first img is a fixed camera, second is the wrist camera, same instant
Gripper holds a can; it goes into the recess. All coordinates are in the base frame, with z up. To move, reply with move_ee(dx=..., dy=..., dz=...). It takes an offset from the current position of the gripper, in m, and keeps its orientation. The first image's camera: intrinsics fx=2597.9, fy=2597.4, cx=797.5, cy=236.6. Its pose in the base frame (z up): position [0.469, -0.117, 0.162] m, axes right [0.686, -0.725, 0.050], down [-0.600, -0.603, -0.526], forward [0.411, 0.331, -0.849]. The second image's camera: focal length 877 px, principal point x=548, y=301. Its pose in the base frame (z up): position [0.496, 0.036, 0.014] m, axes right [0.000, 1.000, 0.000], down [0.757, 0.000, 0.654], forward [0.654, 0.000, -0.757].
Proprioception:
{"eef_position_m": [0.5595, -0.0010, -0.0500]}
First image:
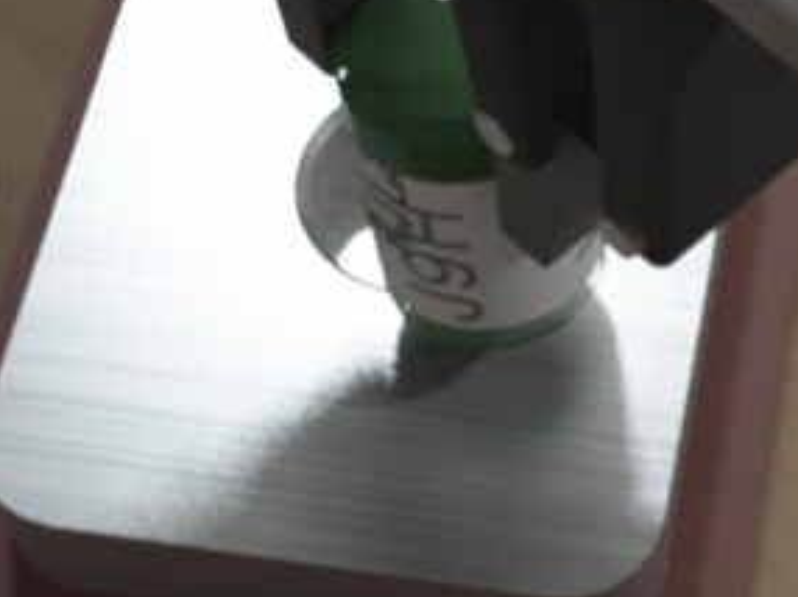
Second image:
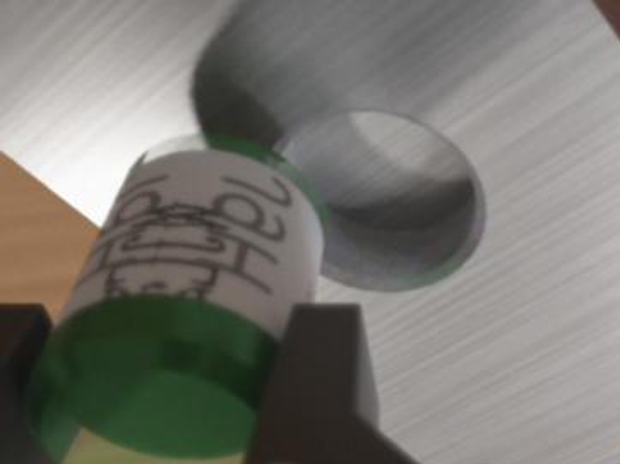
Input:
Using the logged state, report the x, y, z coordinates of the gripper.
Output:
[0.5595, -0.0010, -0.0500]

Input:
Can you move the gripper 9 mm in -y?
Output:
move_ee(dx=0.0000, dy=-0.0090, dz=0.0000)
